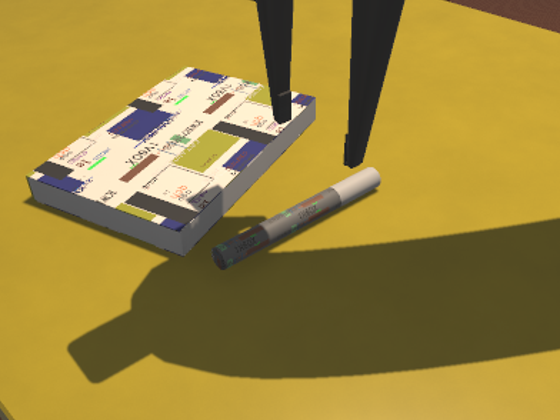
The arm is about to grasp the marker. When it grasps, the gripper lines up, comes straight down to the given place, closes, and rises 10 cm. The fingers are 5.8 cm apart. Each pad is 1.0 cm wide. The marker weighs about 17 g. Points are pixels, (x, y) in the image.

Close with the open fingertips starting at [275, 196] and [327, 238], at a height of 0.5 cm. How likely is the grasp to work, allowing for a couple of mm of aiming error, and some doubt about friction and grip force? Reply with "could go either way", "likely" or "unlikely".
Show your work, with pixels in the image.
Way in: clear.
The fingers overlap it by 1.1 cm from their tips.
Width at the pads: 1.5 cm
Once gripped, the pads press on it head-on.
Weight: about 17 g
Center of mass: [301, 214], 0.0 cm horizontally from the middle of where it's gripped
The pads can hold that.
Answer: likely
